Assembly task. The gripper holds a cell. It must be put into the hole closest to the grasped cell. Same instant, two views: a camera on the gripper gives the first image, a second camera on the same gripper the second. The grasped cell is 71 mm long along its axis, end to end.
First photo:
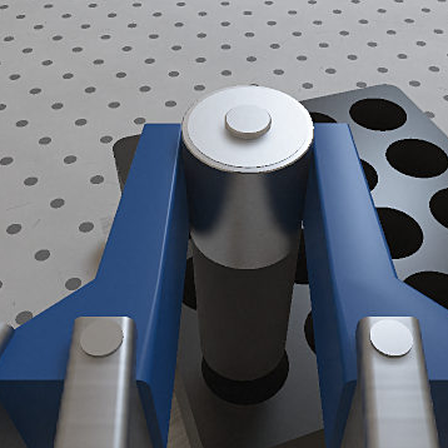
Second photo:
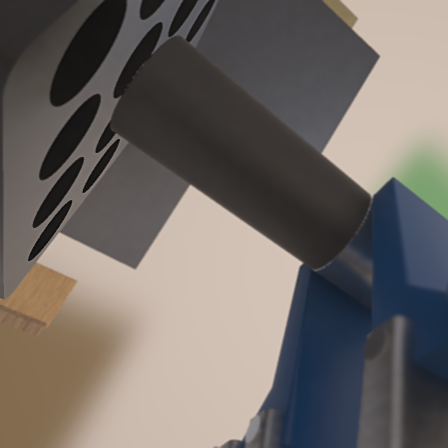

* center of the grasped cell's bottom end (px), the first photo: (243, 341)
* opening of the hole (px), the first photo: (245, 363)
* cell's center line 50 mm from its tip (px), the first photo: (245, 208)
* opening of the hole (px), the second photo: (90, 51)
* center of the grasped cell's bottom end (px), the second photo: (145, 82)
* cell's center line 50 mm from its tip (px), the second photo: (354, 242)
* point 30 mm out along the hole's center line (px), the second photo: (245, 157)
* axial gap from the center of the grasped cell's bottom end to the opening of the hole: 9.0 mm
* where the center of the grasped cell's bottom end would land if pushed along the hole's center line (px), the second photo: (94, 47)
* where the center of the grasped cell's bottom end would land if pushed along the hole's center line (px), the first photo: (243, 360)
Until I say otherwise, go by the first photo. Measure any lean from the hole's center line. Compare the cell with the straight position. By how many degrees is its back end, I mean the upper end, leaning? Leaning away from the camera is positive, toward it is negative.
-5°
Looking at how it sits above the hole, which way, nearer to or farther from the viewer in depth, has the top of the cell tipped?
Toward the viewer
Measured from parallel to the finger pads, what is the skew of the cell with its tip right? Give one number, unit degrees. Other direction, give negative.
-1
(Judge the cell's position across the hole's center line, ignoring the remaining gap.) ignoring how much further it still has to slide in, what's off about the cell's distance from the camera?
it's too far
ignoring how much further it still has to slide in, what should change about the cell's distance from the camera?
make it closer
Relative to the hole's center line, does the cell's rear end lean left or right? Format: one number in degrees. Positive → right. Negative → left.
1
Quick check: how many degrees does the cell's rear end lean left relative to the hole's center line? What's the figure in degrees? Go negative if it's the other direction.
-1
